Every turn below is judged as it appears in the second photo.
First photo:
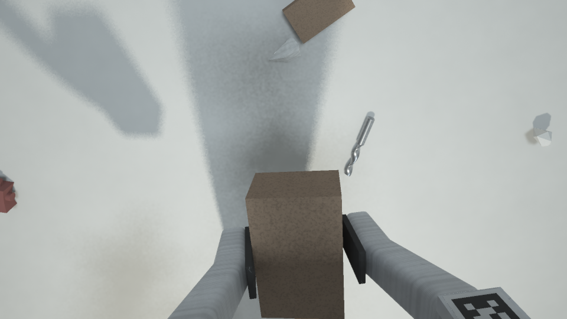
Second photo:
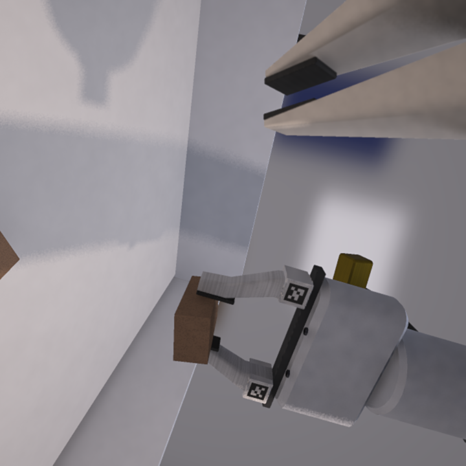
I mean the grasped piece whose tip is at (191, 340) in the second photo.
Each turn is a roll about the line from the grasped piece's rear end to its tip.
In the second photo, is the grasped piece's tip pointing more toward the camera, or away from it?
Toward
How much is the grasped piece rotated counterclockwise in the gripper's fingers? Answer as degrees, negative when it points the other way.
11
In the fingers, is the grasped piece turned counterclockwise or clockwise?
Counterclockwise
